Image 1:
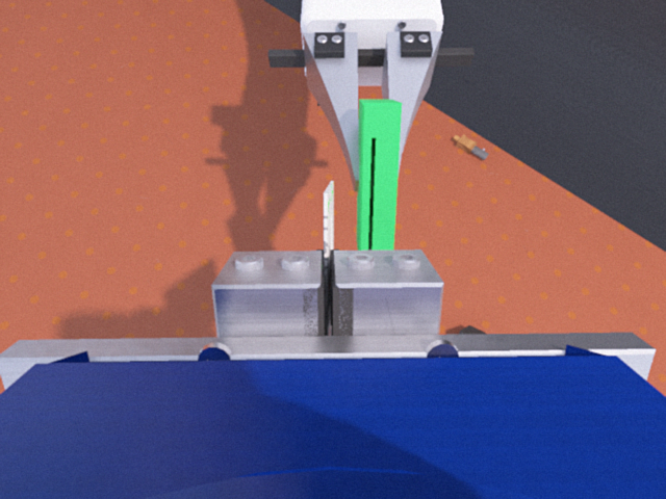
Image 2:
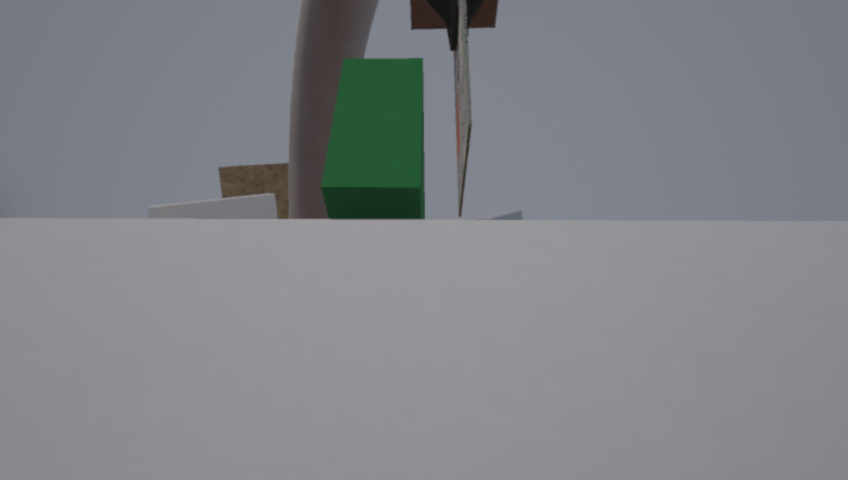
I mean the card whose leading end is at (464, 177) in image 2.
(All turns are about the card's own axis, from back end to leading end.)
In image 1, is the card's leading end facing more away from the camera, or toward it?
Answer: Away
